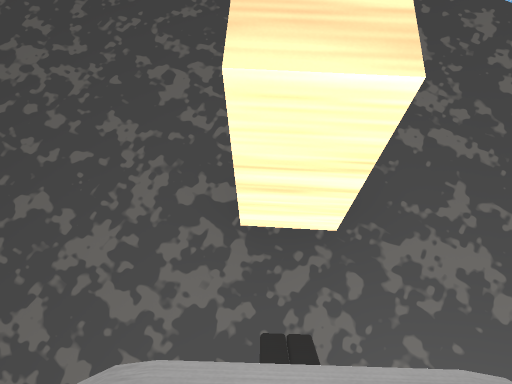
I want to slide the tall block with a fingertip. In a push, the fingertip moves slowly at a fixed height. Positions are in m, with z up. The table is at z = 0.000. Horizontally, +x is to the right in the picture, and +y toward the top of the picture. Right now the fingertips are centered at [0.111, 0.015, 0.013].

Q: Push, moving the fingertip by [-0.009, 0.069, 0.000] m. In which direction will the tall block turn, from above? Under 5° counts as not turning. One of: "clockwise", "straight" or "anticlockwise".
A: clockwise

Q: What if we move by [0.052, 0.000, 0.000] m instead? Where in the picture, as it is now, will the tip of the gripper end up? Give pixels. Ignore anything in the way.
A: [431, 361]

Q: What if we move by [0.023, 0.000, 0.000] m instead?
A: [349, 361]

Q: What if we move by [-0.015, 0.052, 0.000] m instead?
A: [245, 224]
